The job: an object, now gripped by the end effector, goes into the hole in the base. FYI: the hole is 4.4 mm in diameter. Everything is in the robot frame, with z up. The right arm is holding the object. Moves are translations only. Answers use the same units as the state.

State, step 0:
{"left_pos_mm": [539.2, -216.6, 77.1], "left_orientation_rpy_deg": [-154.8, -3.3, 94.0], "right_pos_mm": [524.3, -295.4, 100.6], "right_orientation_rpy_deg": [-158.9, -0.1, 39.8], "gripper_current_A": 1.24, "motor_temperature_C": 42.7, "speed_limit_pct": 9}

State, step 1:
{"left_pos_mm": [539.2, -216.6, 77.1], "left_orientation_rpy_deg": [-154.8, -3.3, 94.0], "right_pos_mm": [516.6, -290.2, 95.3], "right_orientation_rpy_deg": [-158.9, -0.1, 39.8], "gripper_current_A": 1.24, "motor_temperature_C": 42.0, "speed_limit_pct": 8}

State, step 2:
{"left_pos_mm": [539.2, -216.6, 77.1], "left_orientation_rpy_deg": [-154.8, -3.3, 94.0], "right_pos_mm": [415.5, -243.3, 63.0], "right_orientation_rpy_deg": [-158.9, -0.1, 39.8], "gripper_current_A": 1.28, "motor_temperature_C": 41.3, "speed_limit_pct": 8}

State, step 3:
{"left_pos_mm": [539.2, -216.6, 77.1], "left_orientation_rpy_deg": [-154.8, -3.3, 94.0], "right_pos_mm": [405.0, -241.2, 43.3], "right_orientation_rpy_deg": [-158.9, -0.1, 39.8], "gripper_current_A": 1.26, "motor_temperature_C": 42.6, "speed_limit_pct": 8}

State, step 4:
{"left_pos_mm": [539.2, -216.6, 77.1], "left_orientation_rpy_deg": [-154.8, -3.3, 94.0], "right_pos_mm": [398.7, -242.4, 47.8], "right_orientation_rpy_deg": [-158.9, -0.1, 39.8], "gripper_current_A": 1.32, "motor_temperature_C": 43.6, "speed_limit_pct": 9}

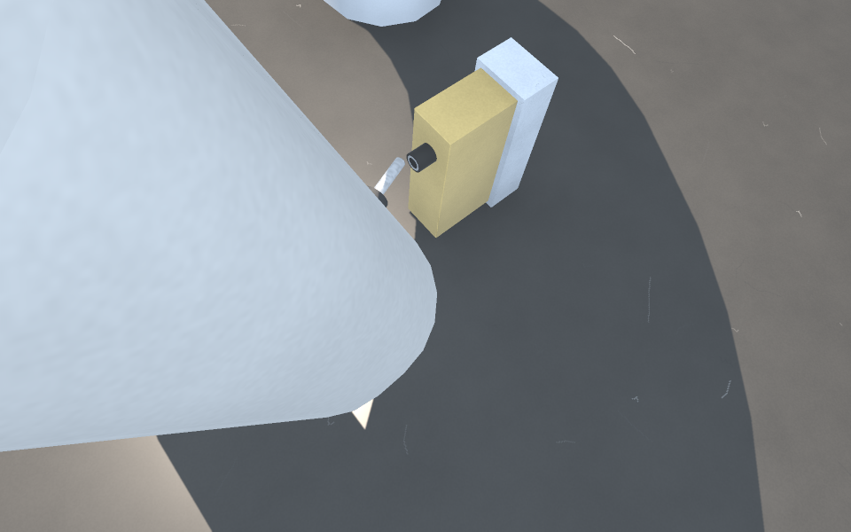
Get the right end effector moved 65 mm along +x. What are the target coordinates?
[463.7, -242.4, 47.8]
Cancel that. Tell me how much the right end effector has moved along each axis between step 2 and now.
[-16.8, 0.9, -15.2]
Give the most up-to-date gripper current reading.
1.32 A
